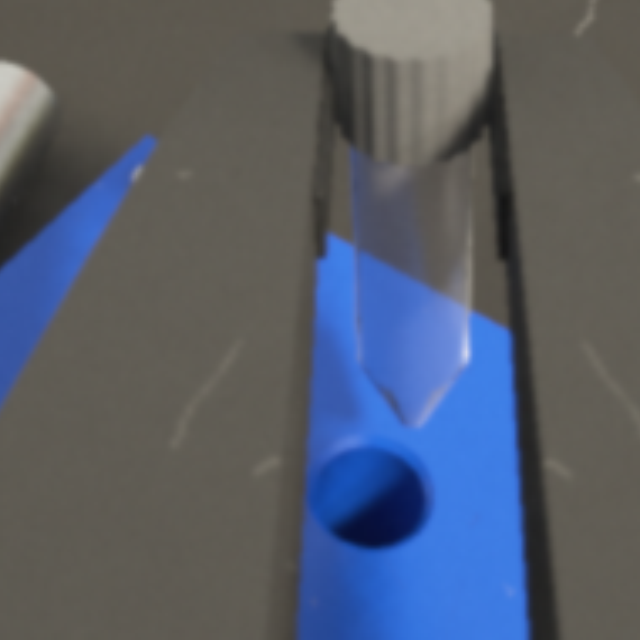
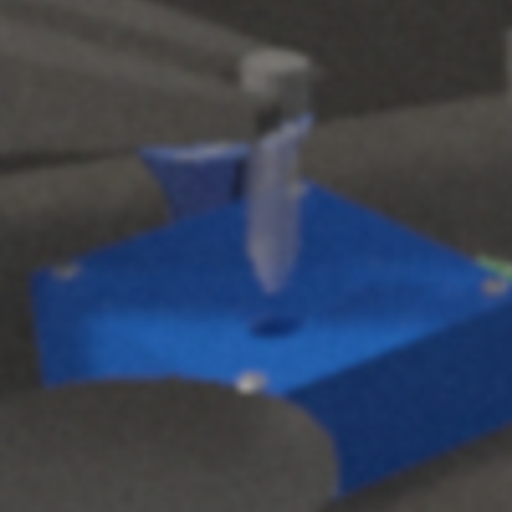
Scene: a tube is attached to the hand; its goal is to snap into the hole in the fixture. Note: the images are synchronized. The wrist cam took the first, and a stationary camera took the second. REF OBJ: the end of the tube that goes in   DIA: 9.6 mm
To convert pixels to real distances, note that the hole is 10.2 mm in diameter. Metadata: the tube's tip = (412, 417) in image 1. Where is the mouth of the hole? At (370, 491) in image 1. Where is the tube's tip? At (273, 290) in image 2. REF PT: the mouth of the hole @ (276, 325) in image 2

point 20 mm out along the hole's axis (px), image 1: (392, 347)
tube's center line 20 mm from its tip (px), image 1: (411, 250)
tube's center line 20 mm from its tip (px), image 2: (274, 188)
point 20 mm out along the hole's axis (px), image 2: (266, 228)
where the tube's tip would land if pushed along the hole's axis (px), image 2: (278, 332)
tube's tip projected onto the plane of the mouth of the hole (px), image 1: (401, 477)
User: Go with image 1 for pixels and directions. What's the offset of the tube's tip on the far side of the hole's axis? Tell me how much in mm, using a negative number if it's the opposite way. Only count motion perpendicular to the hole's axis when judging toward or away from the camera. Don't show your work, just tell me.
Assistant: 2.0
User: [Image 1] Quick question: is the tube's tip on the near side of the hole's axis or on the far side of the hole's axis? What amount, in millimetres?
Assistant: 2.0 mm to the far side
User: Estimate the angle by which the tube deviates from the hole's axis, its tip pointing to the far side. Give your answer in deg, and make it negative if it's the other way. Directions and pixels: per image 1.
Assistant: -2.8
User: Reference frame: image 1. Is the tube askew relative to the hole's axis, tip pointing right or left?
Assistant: right
